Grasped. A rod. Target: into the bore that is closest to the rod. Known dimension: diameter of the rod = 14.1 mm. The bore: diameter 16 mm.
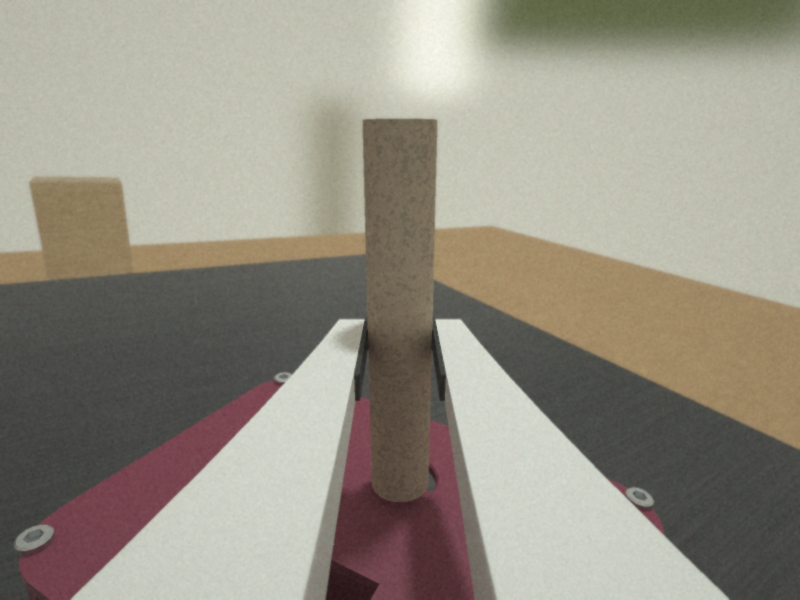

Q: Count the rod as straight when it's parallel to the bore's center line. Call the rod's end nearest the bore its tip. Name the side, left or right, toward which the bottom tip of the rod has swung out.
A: right
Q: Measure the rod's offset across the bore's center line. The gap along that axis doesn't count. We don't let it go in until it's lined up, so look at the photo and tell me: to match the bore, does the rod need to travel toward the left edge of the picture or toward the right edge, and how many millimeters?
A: Toward the right edge, 1.5 mm
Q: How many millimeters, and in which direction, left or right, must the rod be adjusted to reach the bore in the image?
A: 1.5 mm, right
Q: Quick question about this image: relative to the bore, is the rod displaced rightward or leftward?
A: It's displaced leftward.
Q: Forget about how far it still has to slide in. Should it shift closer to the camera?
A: No
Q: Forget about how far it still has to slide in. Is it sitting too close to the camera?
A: Yes
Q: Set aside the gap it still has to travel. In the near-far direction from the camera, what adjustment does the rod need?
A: Move it farther from the camera.
